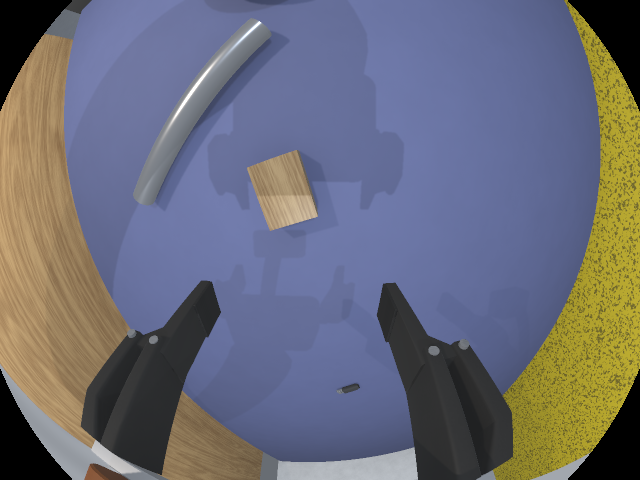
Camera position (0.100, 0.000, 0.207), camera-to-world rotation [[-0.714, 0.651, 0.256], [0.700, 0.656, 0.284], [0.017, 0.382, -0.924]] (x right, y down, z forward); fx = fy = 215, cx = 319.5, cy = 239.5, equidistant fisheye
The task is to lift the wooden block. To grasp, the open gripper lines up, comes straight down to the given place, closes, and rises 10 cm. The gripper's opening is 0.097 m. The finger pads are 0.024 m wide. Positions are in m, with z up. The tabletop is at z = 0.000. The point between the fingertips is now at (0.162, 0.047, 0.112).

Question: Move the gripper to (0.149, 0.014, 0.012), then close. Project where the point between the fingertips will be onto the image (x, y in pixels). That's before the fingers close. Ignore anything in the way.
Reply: (289, 204)

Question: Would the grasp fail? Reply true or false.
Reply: false

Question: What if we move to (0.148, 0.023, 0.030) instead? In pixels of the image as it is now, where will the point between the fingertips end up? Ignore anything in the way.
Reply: (294, 214)

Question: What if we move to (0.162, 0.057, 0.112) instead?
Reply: (307, 310)

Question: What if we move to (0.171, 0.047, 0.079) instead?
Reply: (291, 279)

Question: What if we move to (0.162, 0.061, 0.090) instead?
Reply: (313, 293)

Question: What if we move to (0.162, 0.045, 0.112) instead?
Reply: (293, 300)

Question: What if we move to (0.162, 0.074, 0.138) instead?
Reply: (330, 358)

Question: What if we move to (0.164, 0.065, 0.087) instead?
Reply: (316, 295)

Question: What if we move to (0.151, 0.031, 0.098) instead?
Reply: (291, 260)
